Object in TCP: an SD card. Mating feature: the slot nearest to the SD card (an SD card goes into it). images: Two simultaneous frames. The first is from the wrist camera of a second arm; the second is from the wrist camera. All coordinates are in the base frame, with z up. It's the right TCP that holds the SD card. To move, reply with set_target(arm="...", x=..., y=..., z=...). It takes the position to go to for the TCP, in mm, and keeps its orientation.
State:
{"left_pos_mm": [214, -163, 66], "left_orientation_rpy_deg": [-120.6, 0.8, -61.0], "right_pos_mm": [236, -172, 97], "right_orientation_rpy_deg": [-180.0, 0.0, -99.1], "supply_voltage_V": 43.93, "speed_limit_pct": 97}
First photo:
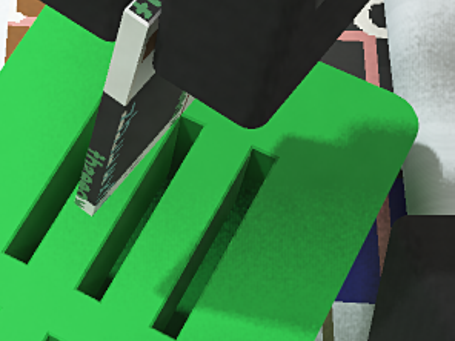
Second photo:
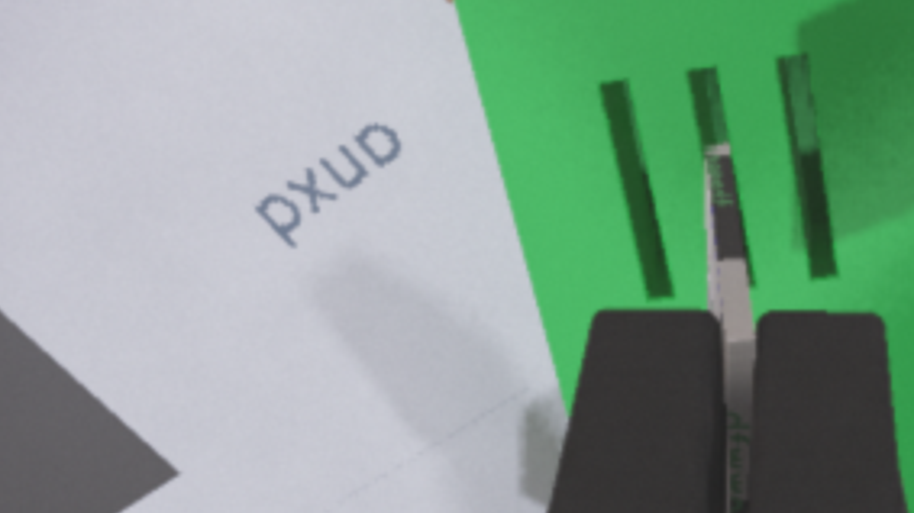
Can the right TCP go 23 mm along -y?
set_target(arm="right", x=236, y=-195, z=97)
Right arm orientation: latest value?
[-180.0, 0.0, -99.1]
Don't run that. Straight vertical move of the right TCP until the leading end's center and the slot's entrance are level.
set_target(arm="right", x=236, y=-172, z=81)
